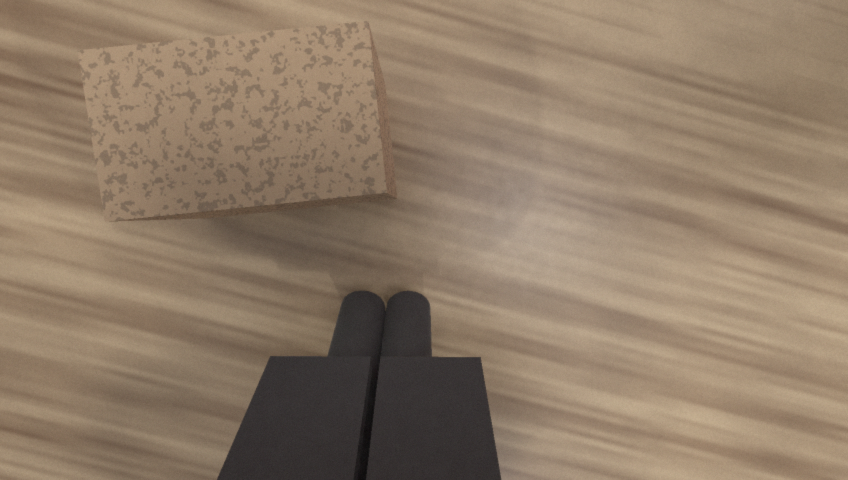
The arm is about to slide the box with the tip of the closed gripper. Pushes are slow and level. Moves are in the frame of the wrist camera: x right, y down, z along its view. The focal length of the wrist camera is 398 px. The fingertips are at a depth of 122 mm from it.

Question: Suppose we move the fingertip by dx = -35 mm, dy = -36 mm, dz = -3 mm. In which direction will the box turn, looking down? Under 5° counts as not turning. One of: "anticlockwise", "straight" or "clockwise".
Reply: clockwise
